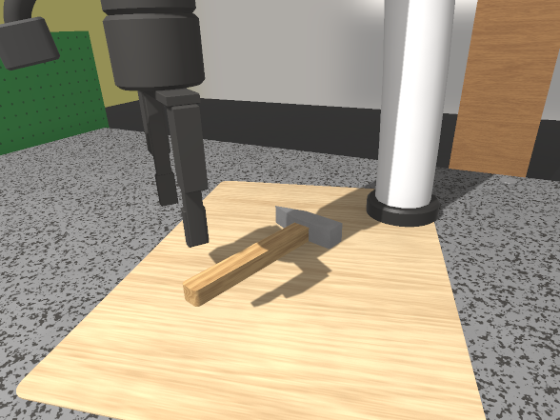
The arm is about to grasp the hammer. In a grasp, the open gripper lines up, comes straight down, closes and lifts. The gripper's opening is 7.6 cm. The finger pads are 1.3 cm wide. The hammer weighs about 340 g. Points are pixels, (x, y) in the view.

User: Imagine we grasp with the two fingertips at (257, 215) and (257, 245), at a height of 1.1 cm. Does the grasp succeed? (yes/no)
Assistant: no
